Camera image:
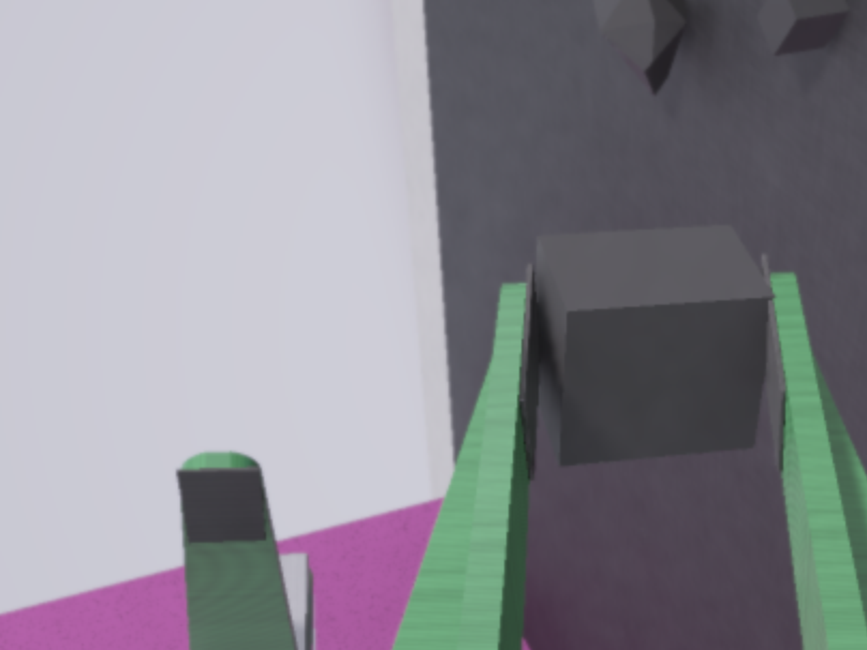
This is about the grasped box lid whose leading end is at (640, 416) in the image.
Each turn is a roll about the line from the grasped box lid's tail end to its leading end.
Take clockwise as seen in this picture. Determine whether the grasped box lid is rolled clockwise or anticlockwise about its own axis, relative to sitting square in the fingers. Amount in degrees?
anticlockwise, 13°
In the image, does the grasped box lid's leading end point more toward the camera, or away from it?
away
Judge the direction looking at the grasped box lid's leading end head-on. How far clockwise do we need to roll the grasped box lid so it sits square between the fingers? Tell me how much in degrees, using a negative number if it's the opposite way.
-13
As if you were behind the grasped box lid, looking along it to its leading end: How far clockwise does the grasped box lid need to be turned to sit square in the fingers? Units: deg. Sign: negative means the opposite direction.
+13
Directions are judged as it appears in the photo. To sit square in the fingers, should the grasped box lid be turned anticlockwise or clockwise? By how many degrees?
clockwise, 13°
